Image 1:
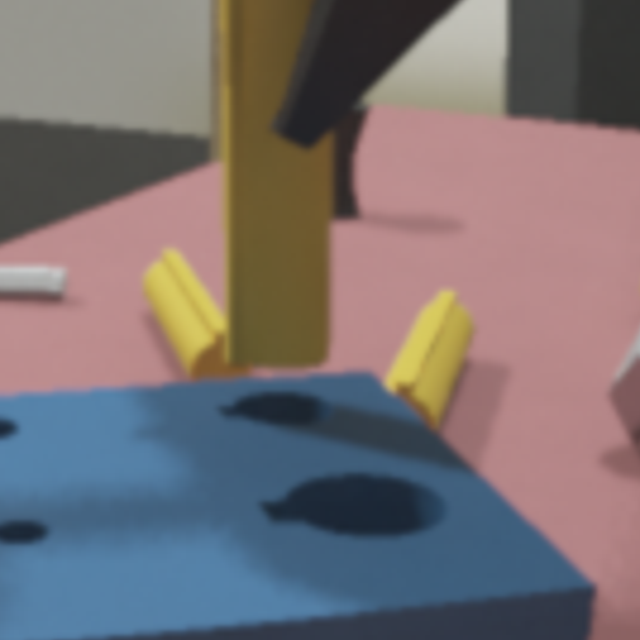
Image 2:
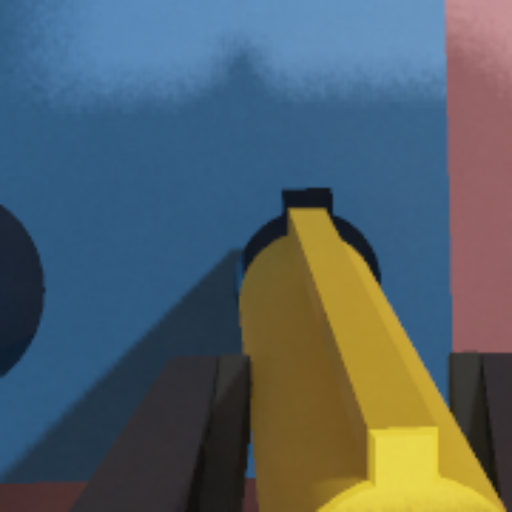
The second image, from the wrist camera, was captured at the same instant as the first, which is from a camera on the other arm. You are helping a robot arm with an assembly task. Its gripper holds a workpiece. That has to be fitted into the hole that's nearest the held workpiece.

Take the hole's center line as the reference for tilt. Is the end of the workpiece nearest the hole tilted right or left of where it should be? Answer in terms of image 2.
left
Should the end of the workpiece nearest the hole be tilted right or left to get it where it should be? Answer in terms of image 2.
right
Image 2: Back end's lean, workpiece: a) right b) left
a
